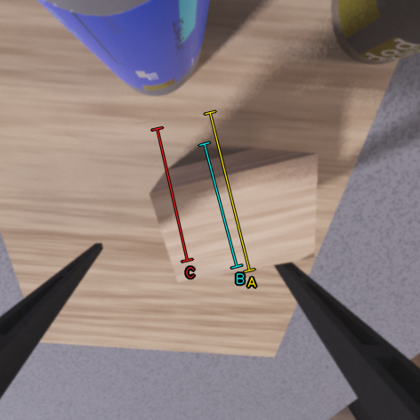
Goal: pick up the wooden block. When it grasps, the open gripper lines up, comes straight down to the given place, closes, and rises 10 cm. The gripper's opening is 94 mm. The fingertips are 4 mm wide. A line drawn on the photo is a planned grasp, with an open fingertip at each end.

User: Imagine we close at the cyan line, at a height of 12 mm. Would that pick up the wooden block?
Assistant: Yes.
